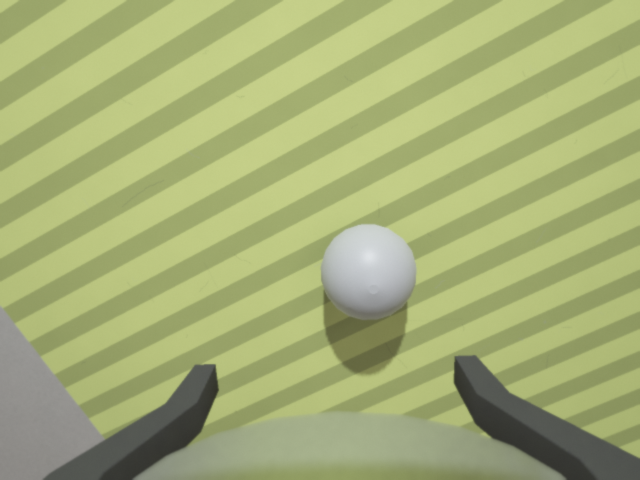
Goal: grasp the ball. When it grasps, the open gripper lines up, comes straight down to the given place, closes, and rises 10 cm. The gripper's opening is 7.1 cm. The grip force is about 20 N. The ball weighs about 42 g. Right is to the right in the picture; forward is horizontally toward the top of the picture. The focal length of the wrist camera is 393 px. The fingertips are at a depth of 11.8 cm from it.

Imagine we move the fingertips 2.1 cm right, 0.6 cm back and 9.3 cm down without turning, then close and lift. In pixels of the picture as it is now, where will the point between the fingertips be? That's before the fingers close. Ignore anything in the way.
[370, 283]

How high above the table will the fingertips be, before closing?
3.0 cm

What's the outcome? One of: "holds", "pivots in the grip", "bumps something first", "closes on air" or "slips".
holds

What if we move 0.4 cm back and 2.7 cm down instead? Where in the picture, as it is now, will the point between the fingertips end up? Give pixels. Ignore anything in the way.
[332, 342]

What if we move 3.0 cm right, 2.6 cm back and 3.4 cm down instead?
[408, 381]

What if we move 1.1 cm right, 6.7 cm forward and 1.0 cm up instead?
[385, 144]

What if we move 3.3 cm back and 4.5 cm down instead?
[331, 381]

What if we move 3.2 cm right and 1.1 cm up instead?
[453, 397]

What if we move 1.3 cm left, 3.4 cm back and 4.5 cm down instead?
[301, 383]

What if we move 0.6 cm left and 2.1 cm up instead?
[311, 421]

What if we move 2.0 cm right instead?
[401, 374]
